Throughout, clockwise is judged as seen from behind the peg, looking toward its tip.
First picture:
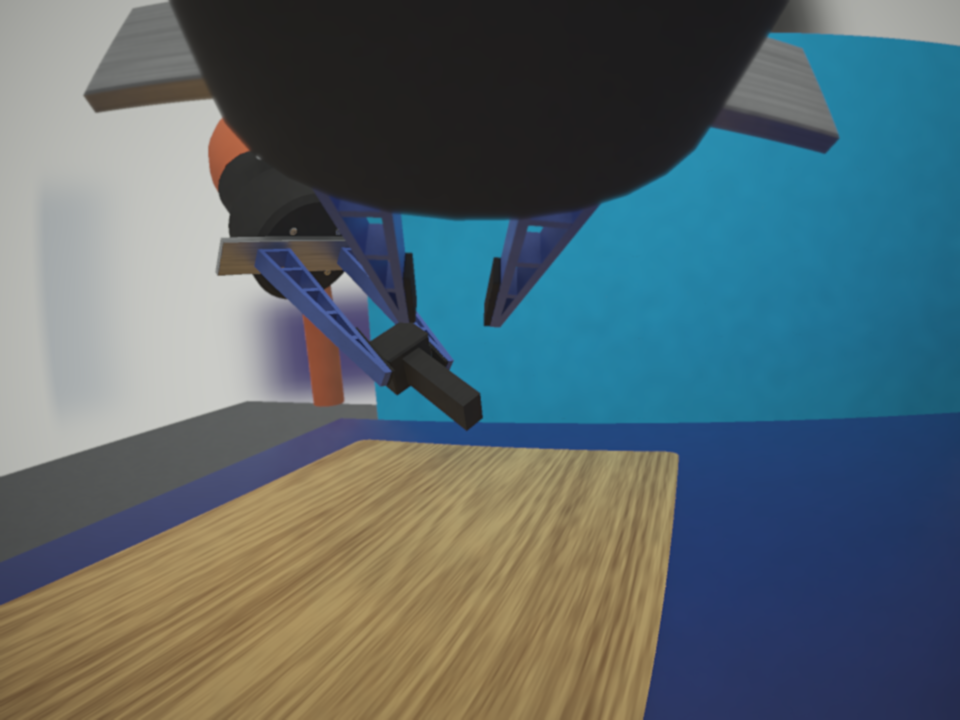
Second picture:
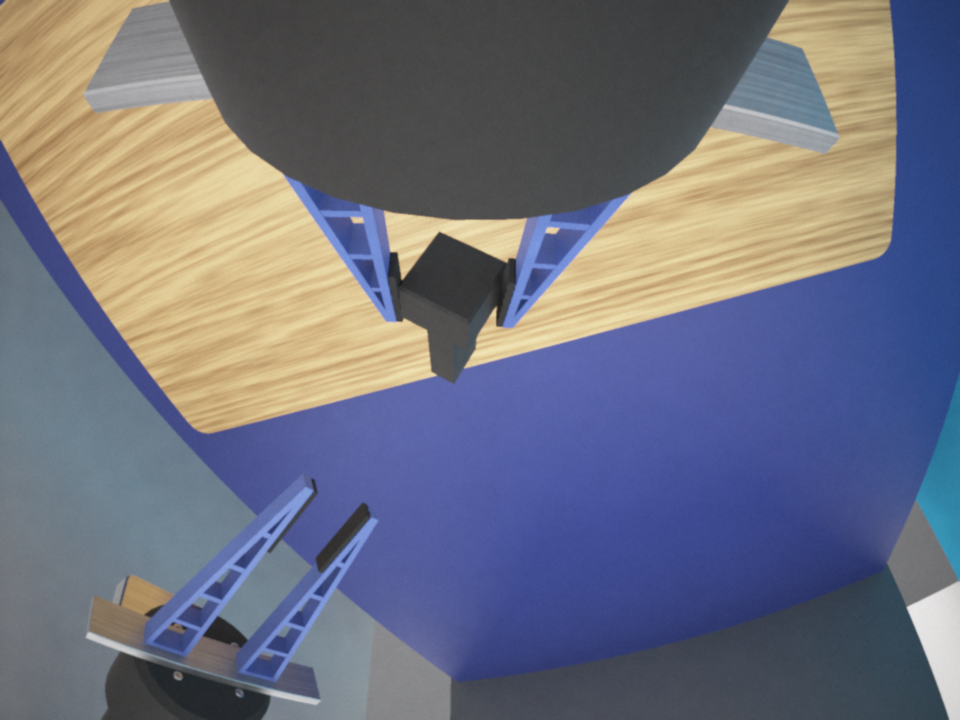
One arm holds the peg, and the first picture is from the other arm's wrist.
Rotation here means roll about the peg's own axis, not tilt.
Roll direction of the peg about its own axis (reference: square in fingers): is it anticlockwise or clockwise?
clockwise
